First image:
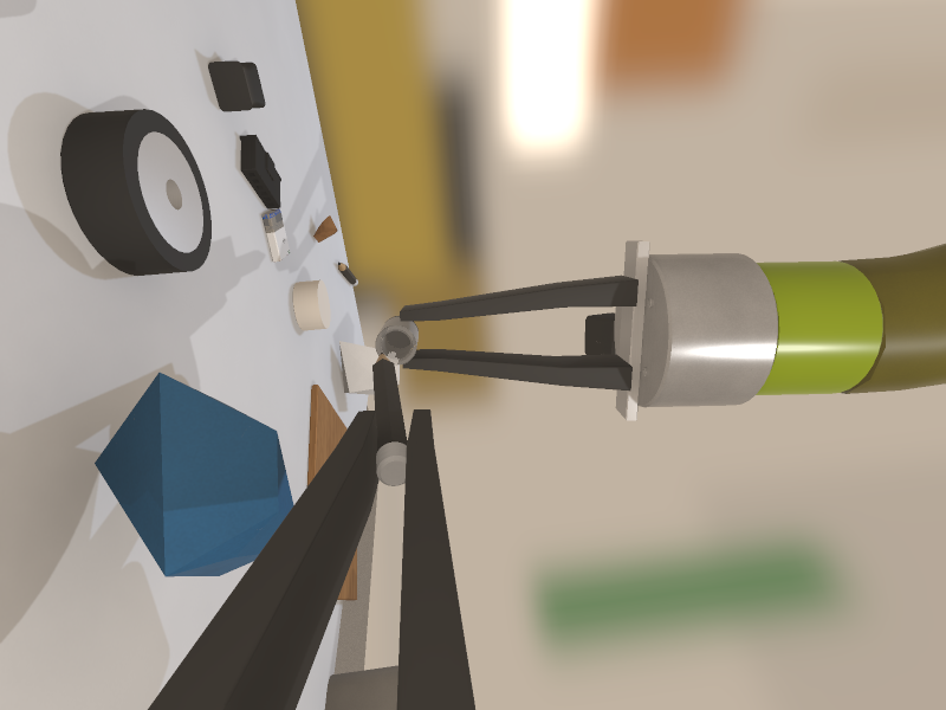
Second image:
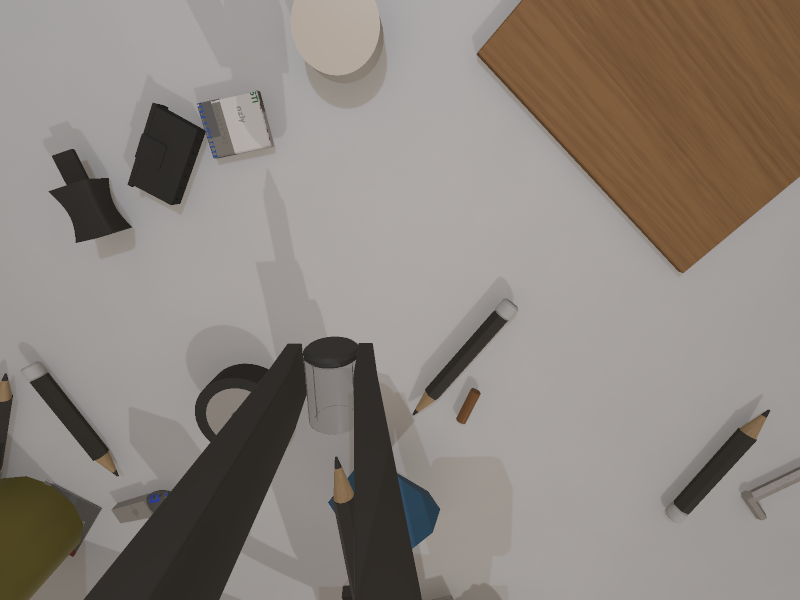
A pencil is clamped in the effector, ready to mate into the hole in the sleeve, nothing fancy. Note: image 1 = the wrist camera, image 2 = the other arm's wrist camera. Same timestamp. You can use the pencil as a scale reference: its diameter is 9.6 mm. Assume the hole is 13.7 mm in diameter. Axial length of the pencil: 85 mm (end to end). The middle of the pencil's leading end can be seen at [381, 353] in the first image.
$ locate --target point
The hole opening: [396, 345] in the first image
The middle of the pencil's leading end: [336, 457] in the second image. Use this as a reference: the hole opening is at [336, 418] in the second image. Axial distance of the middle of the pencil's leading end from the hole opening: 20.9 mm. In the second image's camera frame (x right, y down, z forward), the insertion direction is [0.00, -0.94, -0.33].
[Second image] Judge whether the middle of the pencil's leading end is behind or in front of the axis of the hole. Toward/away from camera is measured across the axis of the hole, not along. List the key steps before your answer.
The second image: leading end at [336, 457], hole at [336, 418]
The first image: leading end at [381, 353], hole at [396, 345]
Let g be the gap along the axis, d the offset away from the second image's camera, and s the offset to the right in the second image
s ≈ -0.9 mm
In the second image it looks 14.6 mm out along the axis: 0.82 g - 0.58 d = 14.6
In the first image it looks -4.4 mm across the axis (right is positive): -0.98 d + 0.22 s = -4.4
Solving: g = 20.8 mm, d = 4.3 mm
Final answer: behind
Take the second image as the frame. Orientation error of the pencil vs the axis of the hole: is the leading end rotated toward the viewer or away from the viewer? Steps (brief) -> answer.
Leading end at [336, 457]
30 mm back along its center line: [348, 523]
If it were straight, that would be at [339, 515]
The difference has a component of 9.8 px toward the viewer
At about 2.03 px/mm, that's 9.8 / 2.03 = 4.8 mm
Its rear end leans asin(4.8 / 30) = 9° that way, so its leading end points away from the viewer
Final answer: away
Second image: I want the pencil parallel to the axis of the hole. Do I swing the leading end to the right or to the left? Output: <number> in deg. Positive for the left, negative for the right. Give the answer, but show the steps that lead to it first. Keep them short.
Leading end at [336, 457]
30 mm back along its center line: [348, 523]
If it were straight, that would be at [339, 515]
The difference has a component of 8.6 px to the right
At about 2.48 px/mm, that's 8.6 / 2.48 = 3.5 mm
Its rear end leans asin(3.5 / 30) = 7° that way, so its leading end points to the left
Final answer: -7
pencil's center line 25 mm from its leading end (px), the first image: [384, 377]
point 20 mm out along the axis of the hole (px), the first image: [392, 356]
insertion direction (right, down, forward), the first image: [-0.08, -0.24, 0.97]
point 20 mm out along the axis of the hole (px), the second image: [338, 462]
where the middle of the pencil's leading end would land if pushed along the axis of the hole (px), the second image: [333, 411]
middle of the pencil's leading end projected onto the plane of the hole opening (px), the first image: [386, 342]
